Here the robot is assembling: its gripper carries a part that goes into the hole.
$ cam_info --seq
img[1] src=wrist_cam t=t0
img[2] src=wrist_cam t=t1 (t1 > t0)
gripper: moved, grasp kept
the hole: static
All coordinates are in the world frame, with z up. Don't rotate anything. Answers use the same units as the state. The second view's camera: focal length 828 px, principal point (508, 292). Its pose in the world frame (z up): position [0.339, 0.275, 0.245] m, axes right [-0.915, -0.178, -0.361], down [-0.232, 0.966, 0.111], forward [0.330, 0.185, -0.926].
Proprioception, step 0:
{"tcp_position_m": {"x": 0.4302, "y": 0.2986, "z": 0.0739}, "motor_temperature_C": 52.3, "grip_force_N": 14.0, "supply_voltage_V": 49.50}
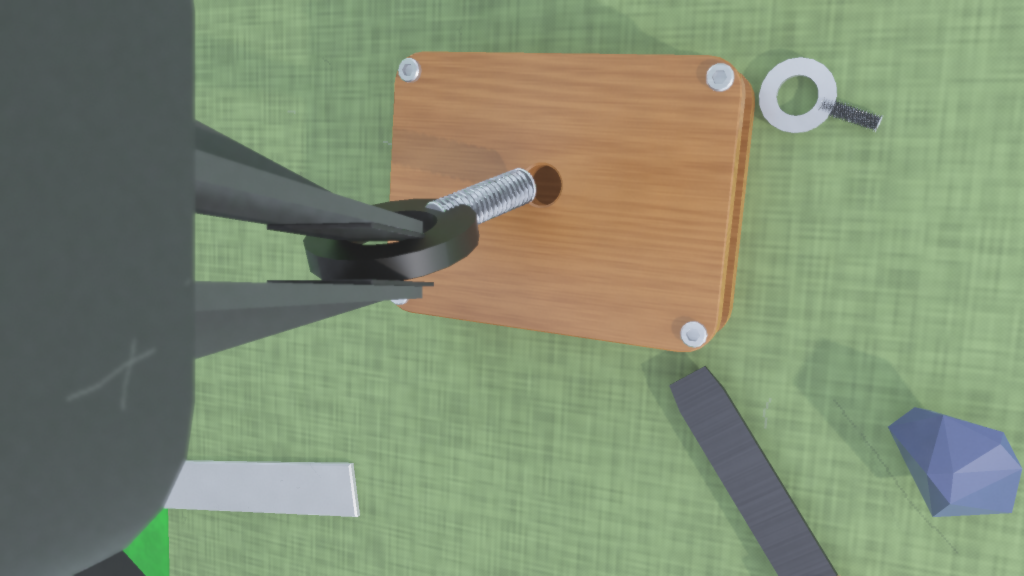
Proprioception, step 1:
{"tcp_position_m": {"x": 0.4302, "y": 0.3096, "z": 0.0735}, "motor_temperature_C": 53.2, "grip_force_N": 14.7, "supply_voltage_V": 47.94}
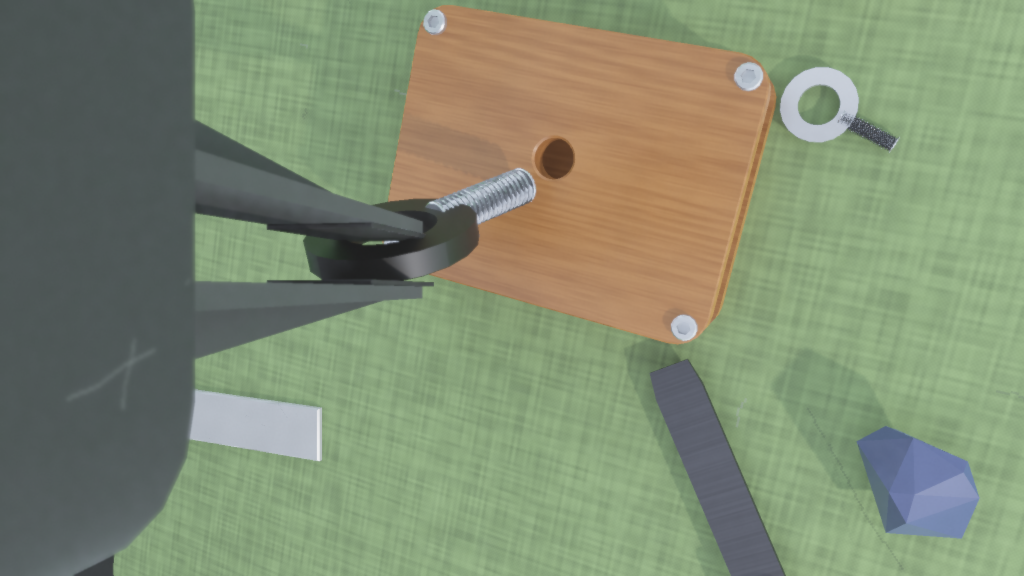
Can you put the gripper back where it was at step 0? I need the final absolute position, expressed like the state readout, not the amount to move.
{"x": 0.4302, "y": 0.2986, "z": 0.0739}
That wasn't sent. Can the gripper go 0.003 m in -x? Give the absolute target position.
{"x": 0.4272, "y": 0.3096, "z": 0.0735}
